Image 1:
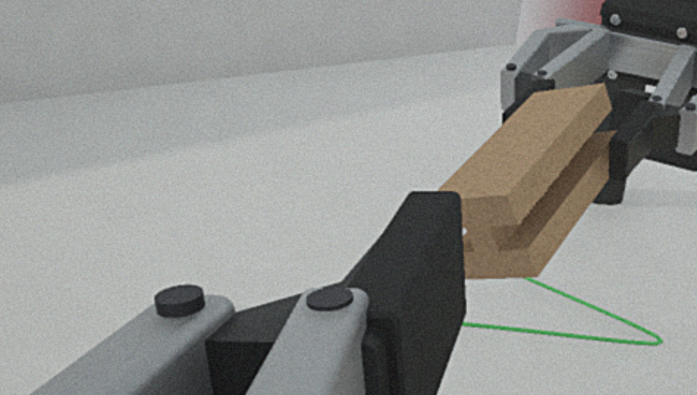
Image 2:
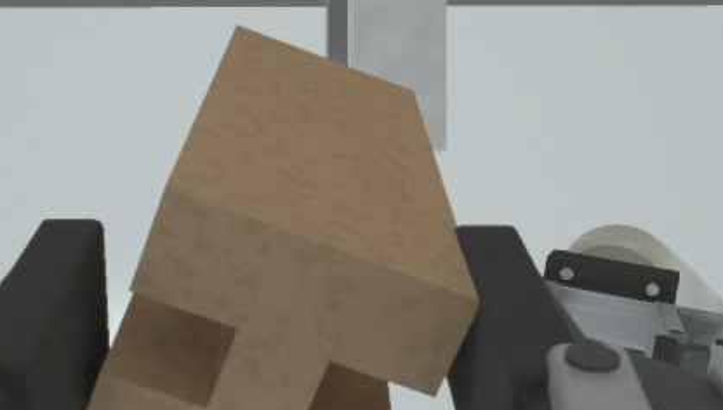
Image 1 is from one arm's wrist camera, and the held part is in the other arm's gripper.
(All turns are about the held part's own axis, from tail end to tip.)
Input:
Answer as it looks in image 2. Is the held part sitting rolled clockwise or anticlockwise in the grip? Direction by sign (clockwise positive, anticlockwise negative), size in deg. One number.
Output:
19.7
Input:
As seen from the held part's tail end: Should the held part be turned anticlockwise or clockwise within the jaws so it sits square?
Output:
anticlockwise
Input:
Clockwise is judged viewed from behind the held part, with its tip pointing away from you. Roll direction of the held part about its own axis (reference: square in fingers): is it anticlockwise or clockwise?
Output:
clockwise
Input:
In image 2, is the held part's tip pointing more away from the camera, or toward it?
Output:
away
